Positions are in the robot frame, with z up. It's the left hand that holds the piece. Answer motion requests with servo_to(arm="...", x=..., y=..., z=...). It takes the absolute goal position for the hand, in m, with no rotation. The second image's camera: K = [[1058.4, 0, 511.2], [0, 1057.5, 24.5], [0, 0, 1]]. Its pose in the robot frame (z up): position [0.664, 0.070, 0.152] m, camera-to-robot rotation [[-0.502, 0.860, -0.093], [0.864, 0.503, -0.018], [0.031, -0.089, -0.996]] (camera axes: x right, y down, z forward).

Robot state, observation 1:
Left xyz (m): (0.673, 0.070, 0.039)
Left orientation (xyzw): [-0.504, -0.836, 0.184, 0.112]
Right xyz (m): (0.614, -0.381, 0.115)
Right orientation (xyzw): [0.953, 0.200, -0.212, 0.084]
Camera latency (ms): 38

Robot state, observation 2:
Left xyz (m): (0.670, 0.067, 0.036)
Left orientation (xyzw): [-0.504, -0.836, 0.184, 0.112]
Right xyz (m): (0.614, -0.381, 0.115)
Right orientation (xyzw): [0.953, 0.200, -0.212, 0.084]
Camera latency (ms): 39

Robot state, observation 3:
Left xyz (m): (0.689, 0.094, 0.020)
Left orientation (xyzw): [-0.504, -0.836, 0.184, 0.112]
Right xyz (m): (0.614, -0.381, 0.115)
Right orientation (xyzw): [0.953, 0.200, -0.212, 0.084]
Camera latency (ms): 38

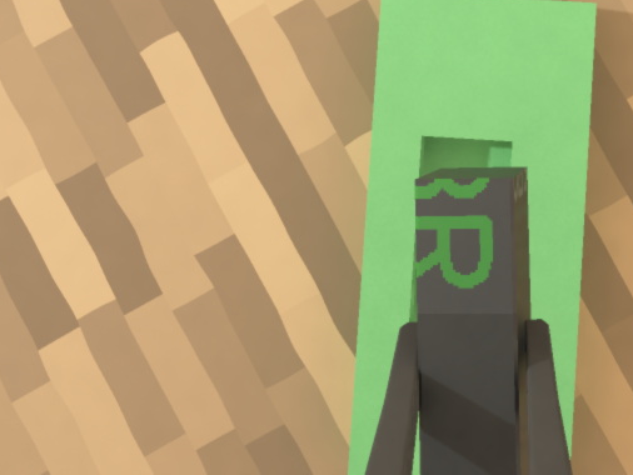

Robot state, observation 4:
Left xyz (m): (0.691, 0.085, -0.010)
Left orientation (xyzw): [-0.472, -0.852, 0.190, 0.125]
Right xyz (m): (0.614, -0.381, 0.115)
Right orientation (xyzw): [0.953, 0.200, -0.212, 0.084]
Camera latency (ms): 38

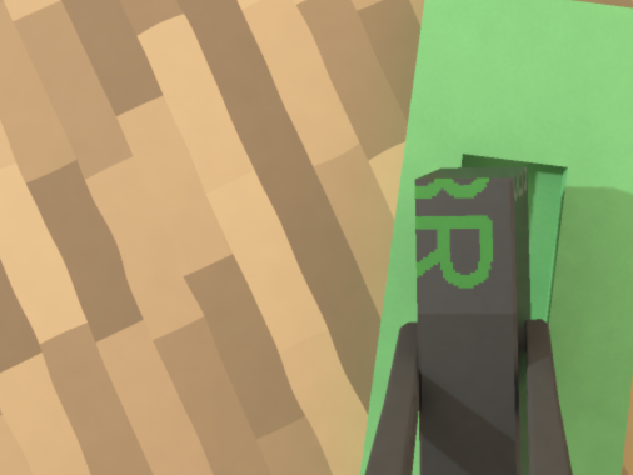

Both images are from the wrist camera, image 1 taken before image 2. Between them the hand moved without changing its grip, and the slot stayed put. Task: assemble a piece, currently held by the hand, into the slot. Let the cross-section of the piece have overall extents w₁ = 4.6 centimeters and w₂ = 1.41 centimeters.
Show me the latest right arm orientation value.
[0.953, 0.200, -0.212, 0.084]
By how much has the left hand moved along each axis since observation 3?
(0.002, -0.009, -0.030)
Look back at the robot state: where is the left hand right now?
(0.691, 0.085, -0.010)
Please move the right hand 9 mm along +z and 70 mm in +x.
servo_to(arm="right", x=0.684, y=-0.381, z=0.124)
